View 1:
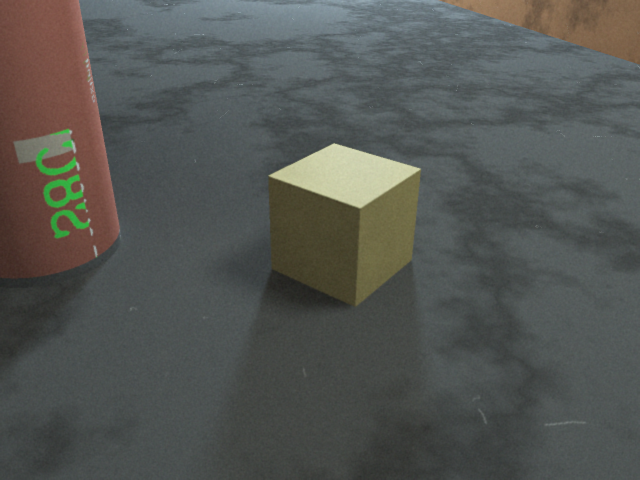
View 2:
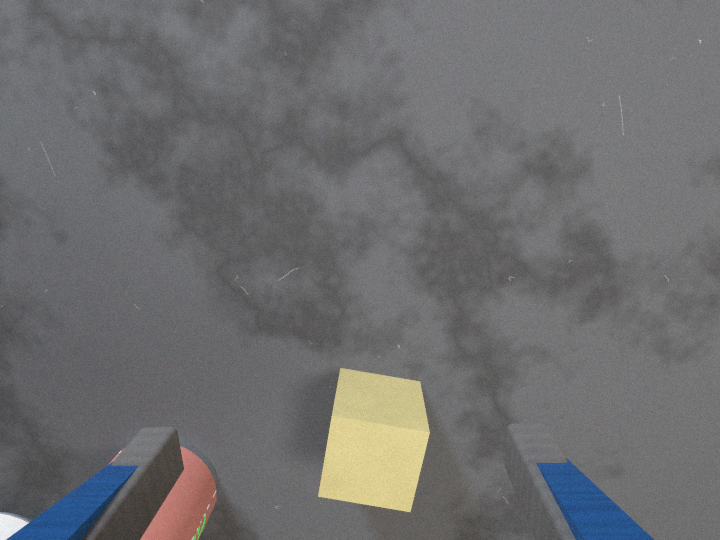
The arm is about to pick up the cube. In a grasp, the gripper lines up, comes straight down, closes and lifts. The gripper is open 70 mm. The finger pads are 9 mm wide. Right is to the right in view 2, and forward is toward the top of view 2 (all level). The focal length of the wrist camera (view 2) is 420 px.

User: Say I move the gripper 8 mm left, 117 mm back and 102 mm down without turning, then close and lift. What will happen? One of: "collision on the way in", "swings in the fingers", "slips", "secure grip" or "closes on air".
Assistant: closes on air
